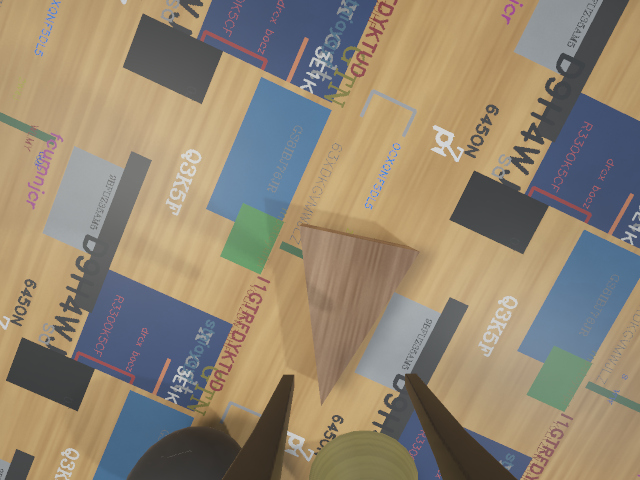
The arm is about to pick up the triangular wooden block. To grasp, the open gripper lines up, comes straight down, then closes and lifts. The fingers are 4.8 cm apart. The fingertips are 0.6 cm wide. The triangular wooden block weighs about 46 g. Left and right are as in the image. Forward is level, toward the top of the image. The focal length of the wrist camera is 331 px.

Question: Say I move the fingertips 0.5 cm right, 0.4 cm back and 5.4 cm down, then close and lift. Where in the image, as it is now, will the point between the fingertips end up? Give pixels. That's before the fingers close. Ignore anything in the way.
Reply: (350, 338)

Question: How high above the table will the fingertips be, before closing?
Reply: 0.8 cm

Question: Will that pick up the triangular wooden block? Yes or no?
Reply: Yes

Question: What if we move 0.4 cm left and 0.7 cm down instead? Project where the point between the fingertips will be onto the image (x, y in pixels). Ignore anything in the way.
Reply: (338, 371)

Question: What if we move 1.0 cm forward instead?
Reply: (349, 357)

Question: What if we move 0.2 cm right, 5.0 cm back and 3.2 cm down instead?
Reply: (347, 434)

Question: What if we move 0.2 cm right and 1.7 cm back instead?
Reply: (352, 416)

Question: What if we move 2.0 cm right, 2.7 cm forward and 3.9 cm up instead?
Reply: (423, 363)

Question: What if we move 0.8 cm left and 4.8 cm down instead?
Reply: (329, 336)

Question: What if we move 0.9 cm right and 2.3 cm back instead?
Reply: (370, 428)

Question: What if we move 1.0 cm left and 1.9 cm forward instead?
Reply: (325, 337)
